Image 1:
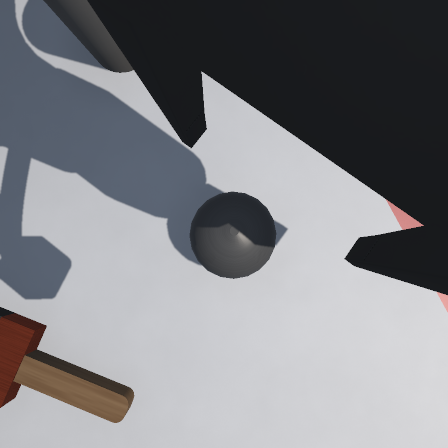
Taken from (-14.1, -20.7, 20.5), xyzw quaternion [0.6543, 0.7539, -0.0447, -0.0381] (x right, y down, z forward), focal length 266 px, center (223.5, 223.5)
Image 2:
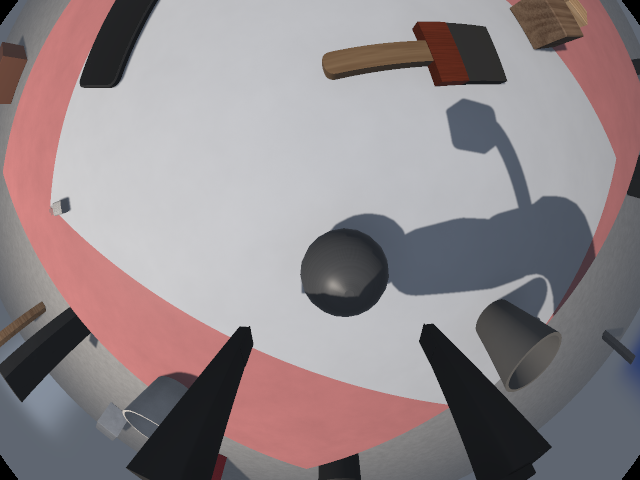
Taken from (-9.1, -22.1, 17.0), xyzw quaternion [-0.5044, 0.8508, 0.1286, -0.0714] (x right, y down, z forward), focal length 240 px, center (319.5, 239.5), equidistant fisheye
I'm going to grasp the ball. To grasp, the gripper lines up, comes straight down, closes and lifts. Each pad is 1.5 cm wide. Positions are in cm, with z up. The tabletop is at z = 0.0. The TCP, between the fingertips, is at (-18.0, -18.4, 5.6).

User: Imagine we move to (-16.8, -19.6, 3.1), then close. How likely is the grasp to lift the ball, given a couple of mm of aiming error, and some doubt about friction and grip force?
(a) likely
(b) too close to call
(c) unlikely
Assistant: a

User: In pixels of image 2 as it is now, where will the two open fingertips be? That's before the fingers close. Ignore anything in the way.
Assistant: (264, 292) and (419, 291)

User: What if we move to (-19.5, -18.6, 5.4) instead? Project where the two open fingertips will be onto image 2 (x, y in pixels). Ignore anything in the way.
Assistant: (268, 346) and (428, 341)

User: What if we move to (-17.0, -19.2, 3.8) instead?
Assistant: (259, 303) and (418, 301)

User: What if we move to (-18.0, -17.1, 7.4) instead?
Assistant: (228, 359) and (410, 360)
